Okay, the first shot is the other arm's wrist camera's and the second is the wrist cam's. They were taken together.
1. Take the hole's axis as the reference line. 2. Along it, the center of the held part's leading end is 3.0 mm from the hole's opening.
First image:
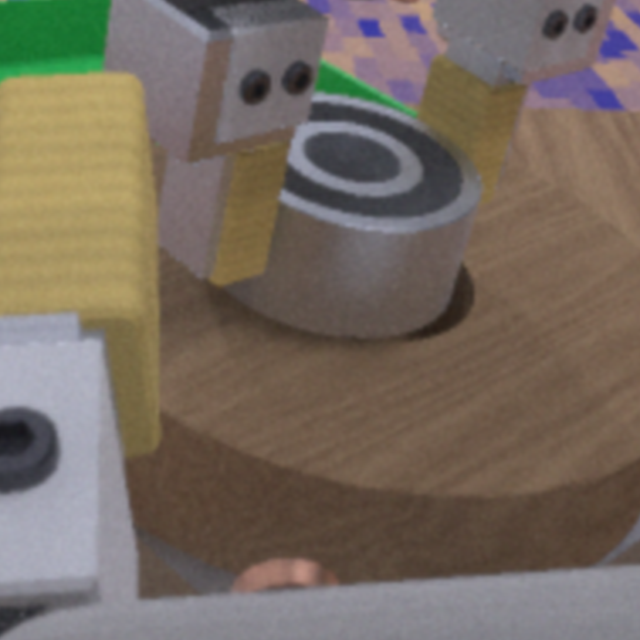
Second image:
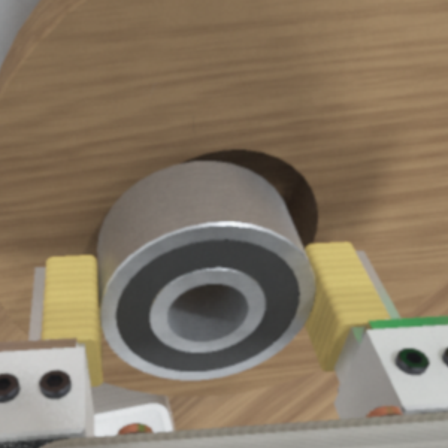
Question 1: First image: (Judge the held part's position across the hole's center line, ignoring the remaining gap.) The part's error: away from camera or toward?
Toward the camera.
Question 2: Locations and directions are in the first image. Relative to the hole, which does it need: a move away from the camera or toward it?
away
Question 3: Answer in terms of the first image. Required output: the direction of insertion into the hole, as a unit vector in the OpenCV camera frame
[-0.21, 0.79, 0.58]
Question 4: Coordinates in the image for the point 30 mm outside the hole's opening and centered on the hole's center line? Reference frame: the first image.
(389, 115)
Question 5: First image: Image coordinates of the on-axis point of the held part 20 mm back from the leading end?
(351, 160)
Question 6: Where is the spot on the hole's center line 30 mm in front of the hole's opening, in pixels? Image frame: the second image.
(246, 333)
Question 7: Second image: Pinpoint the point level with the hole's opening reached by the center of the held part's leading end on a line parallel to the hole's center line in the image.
(192, 242)
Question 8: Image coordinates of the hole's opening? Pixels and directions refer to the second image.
(221, 241)
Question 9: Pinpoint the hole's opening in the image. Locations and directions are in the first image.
(350, 266)
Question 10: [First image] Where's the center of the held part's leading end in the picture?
(326, 261)
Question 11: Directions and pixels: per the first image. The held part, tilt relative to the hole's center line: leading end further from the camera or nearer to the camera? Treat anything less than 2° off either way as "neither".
neither
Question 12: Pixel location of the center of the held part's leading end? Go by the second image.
(194, 250)
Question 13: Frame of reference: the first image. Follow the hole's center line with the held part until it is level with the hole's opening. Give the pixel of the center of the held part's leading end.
(322, 275)
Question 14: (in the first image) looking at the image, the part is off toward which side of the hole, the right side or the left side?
the left side
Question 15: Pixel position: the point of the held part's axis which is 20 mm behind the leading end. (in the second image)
(207, 311)
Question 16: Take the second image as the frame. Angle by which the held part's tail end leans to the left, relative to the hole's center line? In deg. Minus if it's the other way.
0
